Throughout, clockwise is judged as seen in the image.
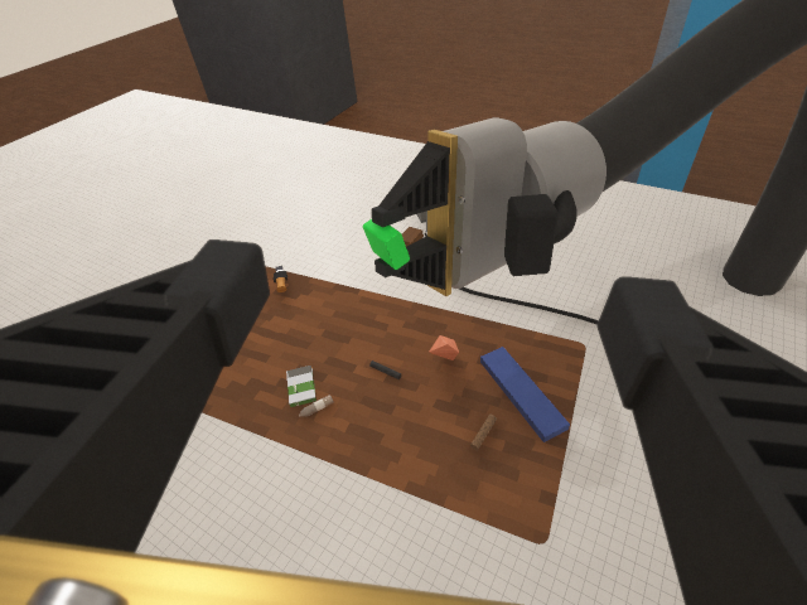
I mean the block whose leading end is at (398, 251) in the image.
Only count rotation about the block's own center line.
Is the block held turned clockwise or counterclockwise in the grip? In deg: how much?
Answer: 19.1° counterclockwise

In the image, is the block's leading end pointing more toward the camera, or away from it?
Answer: Toward
